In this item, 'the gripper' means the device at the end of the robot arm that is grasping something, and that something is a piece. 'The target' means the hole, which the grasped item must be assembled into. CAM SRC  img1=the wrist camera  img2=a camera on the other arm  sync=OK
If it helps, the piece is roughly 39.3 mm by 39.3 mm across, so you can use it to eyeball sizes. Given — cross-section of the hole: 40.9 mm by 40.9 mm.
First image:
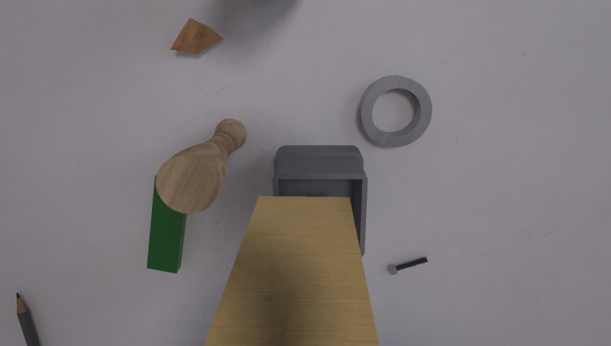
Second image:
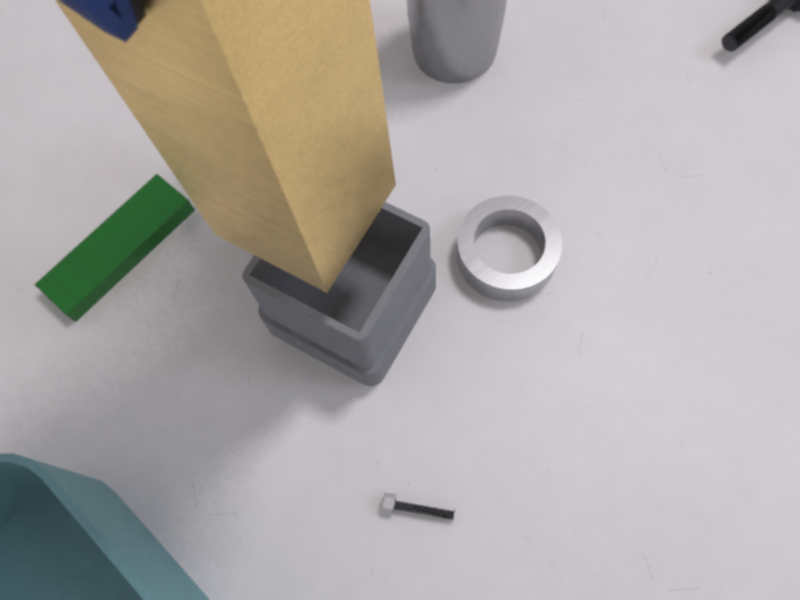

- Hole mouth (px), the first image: (320, 217)
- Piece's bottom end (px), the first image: (304, 237)
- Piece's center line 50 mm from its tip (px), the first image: (299, 308)
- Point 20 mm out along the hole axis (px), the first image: (321, 236)
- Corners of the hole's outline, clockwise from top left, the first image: (278, 179), (362, 178), (359, 254), (280, 254)
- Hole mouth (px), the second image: (336, 251)
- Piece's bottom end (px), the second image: (305, 209)
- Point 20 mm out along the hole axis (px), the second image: (328, 222)
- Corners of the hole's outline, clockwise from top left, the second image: (316, 176), (422, 227), (359, 332), (249, 275)
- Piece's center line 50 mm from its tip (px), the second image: (265, 107)
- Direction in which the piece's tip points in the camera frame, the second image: [0.07, 0.36, 0.93]
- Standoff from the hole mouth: 21.1 mm
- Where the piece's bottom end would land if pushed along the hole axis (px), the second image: (316, 240)
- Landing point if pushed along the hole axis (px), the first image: (304, 217)
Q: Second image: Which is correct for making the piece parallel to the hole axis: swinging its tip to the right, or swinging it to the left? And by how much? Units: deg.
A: Left, 1 deg
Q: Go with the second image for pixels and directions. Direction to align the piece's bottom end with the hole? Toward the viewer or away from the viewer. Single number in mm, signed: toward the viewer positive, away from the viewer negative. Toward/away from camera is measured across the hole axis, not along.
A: 5.7
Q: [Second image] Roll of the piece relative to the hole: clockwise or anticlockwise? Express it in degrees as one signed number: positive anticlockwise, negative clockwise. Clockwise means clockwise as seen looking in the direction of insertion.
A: 0
